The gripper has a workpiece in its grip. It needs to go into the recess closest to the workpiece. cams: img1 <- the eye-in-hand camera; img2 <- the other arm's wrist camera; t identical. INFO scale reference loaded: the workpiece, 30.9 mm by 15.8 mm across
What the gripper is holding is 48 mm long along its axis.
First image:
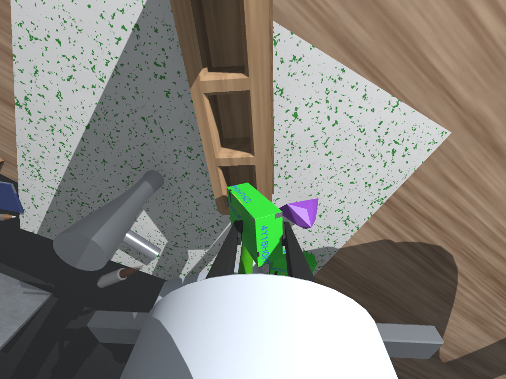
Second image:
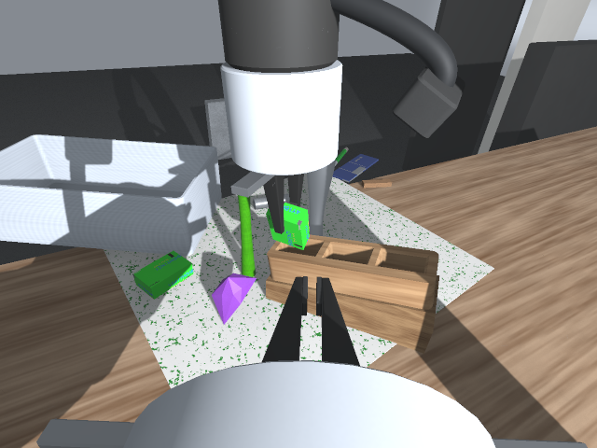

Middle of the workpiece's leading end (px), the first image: [239, 204]
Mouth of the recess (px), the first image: [239, 189]
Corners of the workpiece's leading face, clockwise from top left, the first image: [226, 187], [247, 182], [250, 219], [231, 225]
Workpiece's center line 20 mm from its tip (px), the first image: [249, 216]
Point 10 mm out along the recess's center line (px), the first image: [237, 198]
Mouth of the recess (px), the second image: [300, 245]
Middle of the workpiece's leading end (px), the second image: [291, 237]
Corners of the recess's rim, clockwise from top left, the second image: [287, 236], [322, 241], [314, 254], [277, 249]
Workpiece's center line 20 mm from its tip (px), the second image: [289, 227]
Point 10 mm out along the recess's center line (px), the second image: [298, 236]
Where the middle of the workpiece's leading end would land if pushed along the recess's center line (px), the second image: [292, 244]
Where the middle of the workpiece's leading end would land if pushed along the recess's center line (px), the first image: [240, 197]
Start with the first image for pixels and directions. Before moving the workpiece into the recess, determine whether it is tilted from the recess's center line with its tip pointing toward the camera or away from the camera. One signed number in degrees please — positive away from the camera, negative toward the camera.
+19.9
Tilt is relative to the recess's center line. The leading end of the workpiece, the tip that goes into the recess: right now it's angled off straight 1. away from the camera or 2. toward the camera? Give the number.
1
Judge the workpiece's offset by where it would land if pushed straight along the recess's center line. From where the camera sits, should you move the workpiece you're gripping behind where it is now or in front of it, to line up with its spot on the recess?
In front
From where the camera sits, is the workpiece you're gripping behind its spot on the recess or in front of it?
Behind
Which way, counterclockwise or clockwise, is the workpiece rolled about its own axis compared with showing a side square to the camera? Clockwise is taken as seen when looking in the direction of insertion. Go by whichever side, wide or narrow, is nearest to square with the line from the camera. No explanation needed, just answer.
Clockwise
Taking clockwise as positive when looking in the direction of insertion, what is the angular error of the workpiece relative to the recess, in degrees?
3.2°
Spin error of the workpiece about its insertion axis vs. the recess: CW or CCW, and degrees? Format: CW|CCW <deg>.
CW 3.2
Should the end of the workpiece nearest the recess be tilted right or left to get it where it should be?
right
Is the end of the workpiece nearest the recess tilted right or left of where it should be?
left
